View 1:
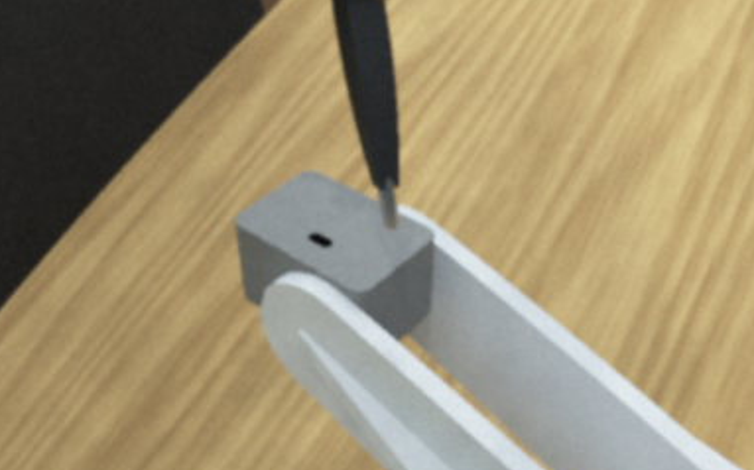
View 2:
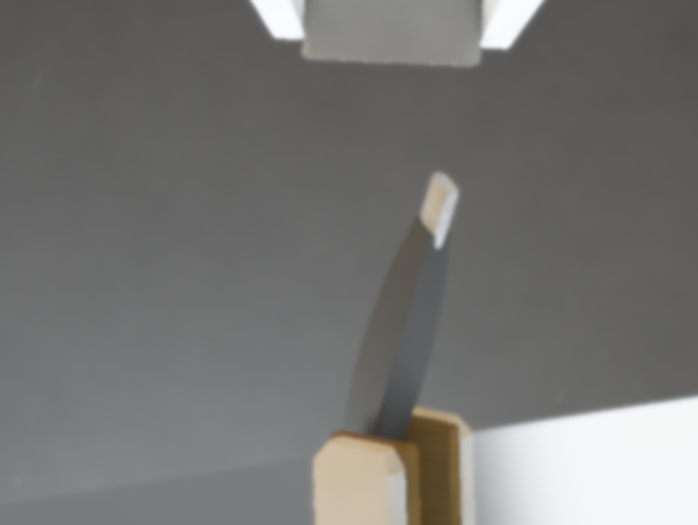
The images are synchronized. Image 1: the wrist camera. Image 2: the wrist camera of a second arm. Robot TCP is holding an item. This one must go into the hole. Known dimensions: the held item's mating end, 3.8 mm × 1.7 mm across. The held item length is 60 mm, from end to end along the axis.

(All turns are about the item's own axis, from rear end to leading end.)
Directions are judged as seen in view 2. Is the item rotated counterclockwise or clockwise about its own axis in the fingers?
clockwise
